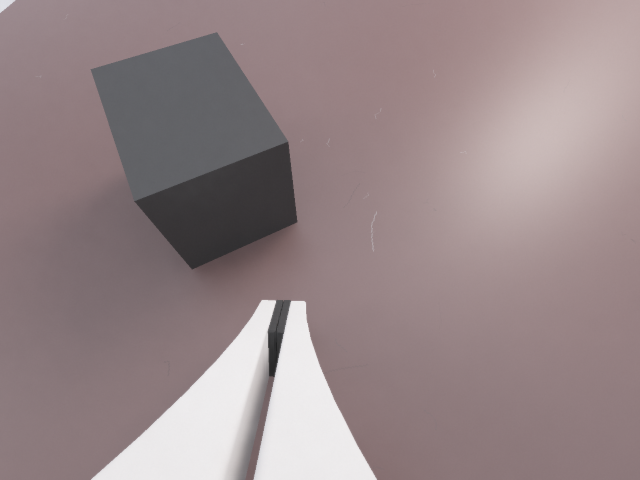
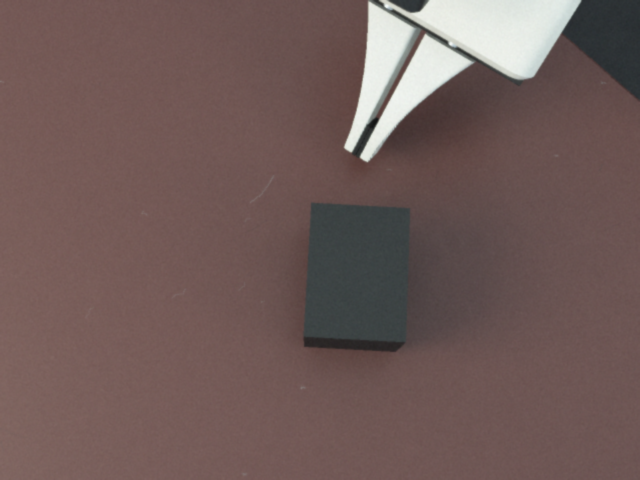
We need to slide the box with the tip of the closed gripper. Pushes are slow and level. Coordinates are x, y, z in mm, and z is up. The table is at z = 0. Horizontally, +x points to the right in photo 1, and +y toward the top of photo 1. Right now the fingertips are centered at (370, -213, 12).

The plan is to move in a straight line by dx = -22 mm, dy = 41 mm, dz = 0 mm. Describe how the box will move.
It slides along with almost no turn.

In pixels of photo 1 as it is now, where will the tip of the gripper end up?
(232, 215)
